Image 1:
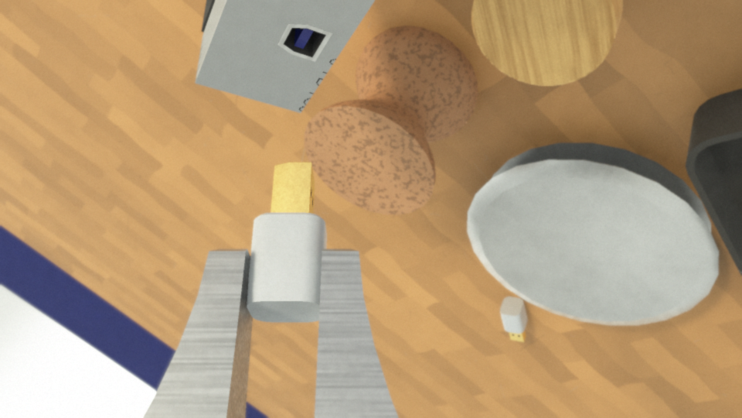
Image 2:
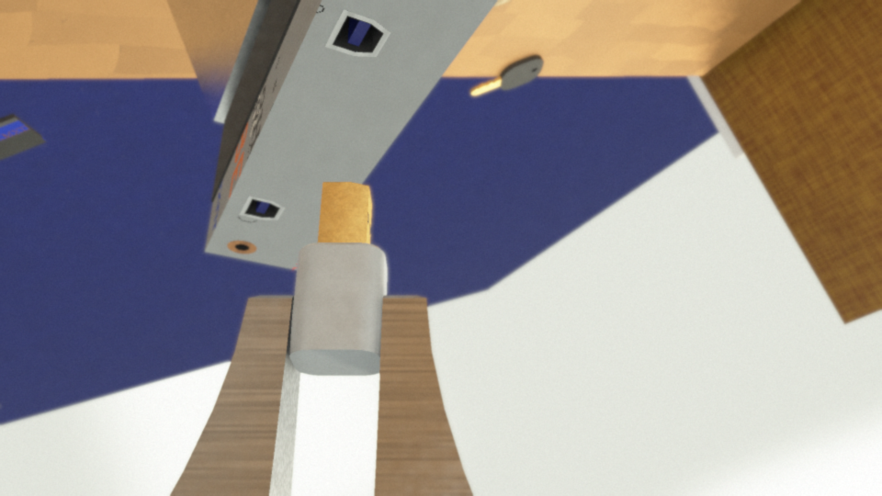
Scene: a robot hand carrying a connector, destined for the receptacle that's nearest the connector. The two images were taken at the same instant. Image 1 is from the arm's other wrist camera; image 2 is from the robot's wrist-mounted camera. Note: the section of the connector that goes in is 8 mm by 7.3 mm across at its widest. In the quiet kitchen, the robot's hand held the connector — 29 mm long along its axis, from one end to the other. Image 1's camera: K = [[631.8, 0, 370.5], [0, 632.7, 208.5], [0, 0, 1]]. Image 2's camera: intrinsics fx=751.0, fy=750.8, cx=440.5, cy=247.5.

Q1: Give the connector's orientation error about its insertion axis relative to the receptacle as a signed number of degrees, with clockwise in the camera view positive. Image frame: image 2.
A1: -26°
